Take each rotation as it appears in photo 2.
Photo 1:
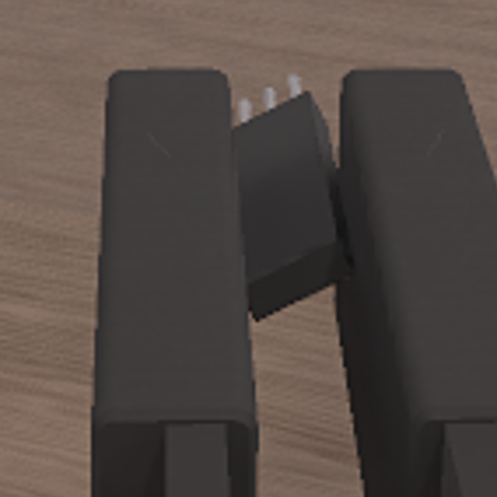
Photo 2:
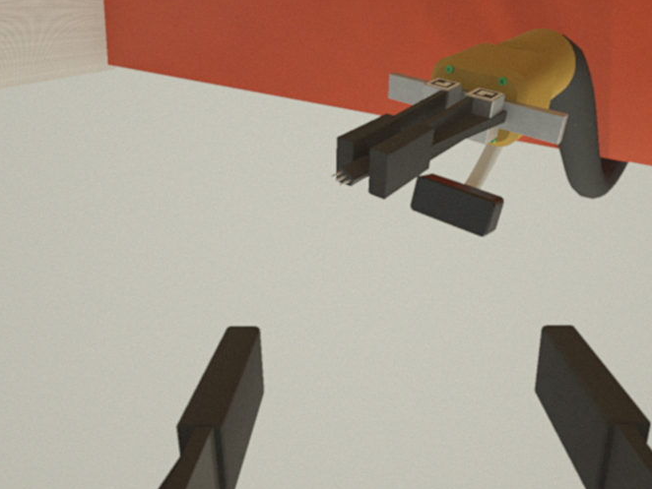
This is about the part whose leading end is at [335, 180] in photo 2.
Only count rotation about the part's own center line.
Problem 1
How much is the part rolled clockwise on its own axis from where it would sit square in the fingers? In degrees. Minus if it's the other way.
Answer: 28
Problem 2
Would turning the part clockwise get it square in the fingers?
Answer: No
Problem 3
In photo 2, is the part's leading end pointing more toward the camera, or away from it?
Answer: Toward
